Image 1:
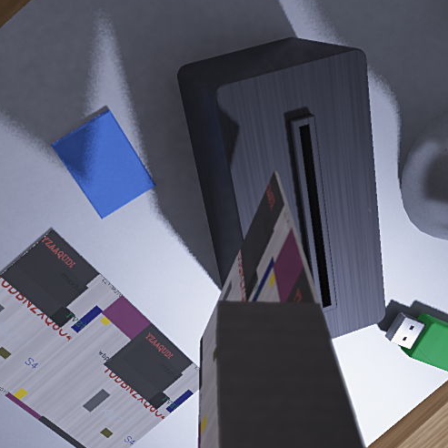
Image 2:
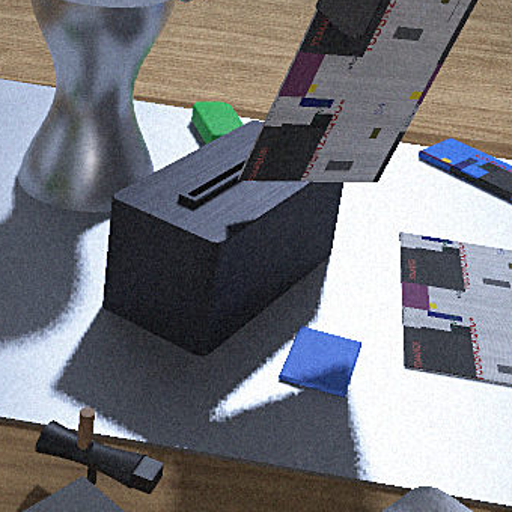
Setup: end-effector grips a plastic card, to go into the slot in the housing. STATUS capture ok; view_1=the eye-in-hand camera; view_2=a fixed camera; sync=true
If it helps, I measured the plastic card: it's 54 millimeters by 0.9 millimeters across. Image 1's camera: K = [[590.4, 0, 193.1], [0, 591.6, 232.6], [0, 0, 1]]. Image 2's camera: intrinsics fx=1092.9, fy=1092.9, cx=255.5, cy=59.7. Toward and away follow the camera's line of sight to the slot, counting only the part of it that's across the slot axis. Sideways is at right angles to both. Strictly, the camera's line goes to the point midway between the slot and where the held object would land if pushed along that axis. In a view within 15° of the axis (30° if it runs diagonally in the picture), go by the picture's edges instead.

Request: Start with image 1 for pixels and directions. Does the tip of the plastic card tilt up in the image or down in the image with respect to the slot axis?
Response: Up
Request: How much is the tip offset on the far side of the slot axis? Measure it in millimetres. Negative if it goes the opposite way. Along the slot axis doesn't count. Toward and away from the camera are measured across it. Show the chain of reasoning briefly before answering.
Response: Image 1: tip at (235, 261), slot at (316, 222)
Image 2: tip at (310, 181), slot at (239, 167)
Let g be the gap along the axis, d the offset away from image 1's camera, and s the offset downward in image 1
s ≈ 22.8 mm
In image 1 it looks -9.8 mm out along the axis: 0.56 g + 0.82 d - 0.1 s = -9.8
In image 2 it looks -1.4 mm out along the axis: 0.9 g + 0.44 d + 0.02 s = -1.4
Solving: g = 3.6 mm, d = -11.7 mm
So: -11.7
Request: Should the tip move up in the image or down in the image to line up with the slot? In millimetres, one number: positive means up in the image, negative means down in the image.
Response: 22.8
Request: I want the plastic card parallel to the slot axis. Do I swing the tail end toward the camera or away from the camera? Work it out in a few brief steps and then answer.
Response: Tip at (235, 261)
10 mm back along its center line: (237, 280)
If it were straight, that would be at (249, 278)
The difference has a component of 5.5 px toward the camera
At about 3.38 px/mm, that's 5.5 / 3.38 = 1.6 mm
Its tail end leans asin(1.6 / 10) = 9° that way, so its tip points away from the camera
So: Away
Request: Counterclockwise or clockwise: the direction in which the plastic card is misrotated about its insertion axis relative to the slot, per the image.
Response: clockwise
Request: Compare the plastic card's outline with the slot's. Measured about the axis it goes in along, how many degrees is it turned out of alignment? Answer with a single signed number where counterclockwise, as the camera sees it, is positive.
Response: -31 degrees
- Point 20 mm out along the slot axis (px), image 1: (352, 251)
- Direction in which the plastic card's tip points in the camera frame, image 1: [0.02, -0.42, 0.91]
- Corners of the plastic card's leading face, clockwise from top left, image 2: (240, 179), (373, 181), (374, 183), (242, 181)
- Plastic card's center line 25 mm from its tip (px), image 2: (340, 121)
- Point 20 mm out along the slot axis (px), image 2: (246, 112)
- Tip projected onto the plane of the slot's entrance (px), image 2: (308, 191)
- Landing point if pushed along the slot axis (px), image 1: (231, 255)
